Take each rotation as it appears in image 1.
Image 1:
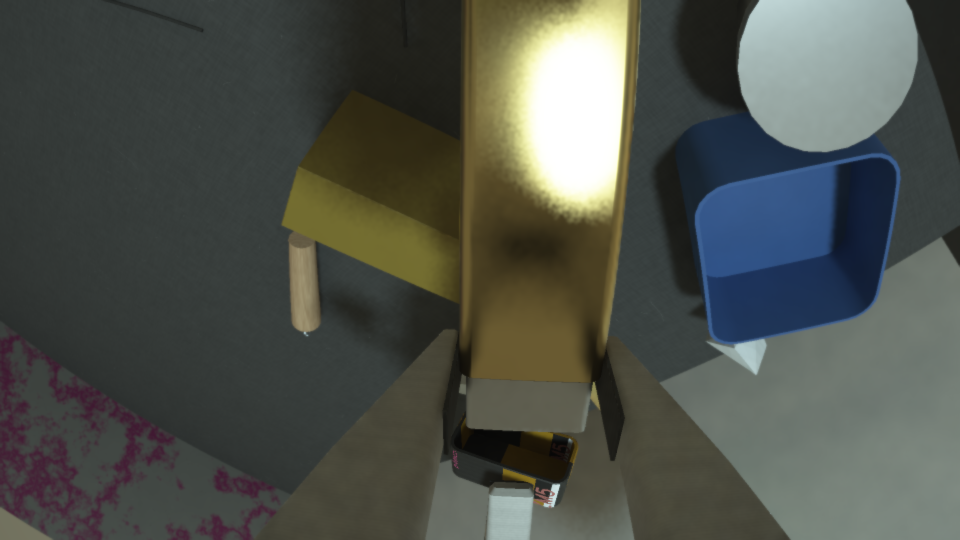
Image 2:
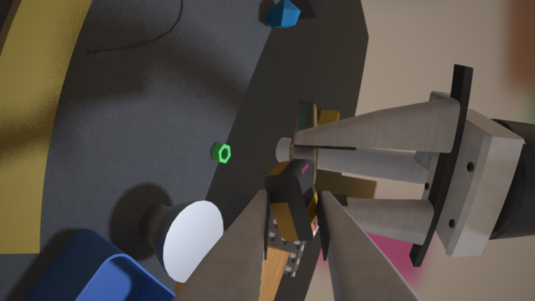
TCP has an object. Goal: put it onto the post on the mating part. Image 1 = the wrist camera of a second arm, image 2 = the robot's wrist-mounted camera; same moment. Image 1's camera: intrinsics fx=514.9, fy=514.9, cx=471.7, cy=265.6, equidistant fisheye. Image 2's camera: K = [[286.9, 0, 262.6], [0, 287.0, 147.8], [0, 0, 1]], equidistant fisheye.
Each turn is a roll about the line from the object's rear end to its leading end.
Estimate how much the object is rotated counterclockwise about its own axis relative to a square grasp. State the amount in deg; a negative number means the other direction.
-18
